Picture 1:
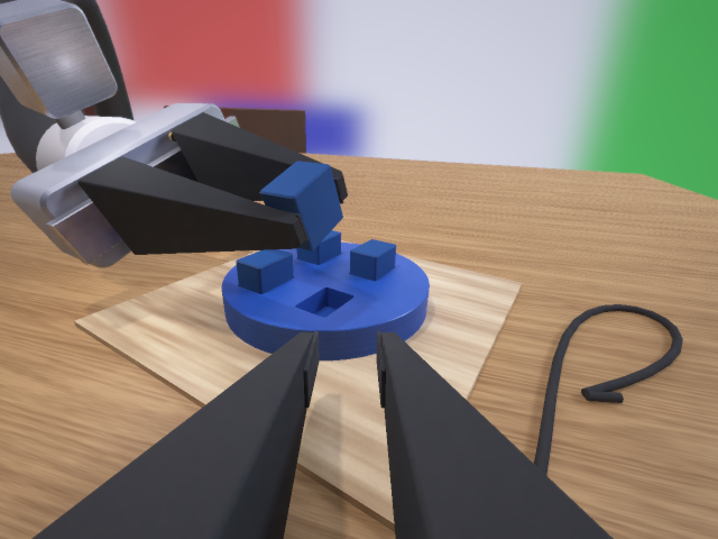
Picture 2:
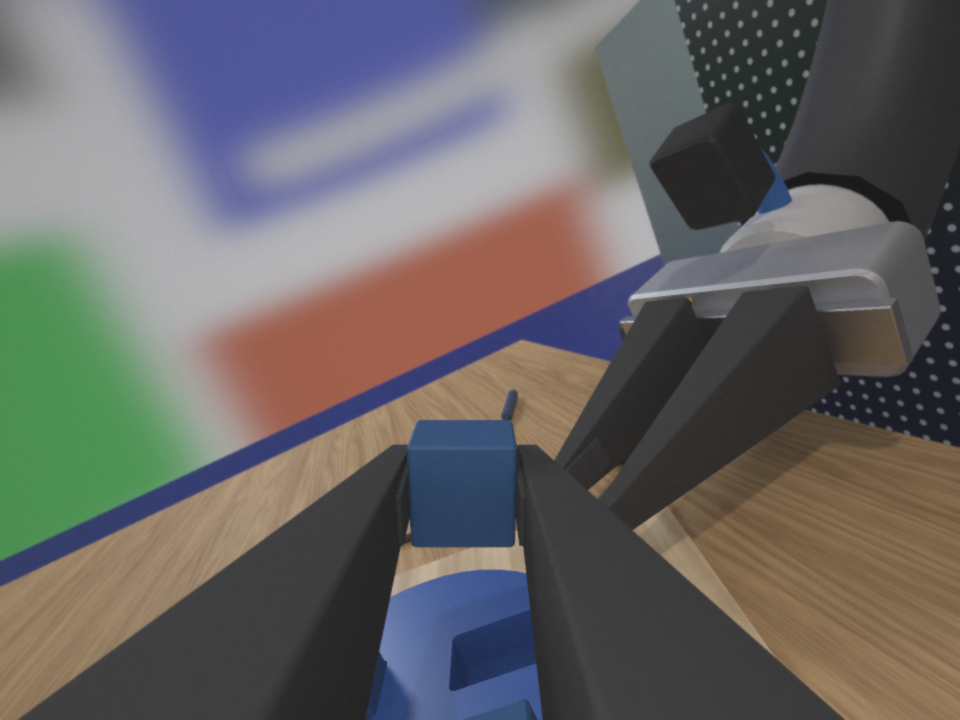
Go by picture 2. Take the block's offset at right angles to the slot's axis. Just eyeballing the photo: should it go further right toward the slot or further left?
It should go further left.
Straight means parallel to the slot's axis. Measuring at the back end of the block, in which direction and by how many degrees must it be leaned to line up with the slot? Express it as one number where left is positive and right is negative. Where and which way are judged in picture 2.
+21°
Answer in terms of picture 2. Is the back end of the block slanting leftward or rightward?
It slants rightward.
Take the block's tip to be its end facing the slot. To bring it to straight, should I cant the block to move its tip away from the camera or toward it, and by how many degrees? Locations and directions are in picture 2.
Tip toward the camera, 7°
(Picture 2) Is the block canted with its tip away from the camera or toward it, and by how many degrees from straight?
Tip away from the camera, 7°
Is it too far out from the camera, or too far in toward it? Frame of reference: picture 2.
Too far in toward the camera, 3.1 mm.
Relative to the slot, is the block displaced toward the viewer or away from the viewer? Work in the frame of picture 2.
Toward the viewer
